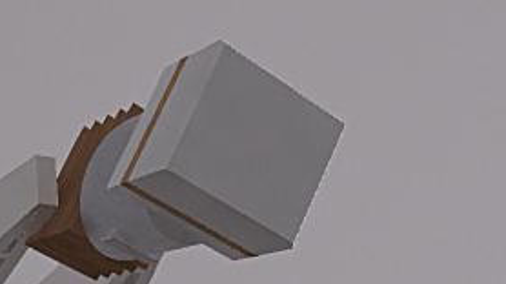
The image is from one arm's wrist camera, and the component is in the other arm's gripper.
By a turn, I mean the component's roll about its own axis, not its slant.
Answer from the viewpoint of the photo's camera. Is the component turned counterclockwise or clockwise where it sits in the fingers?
clockwise
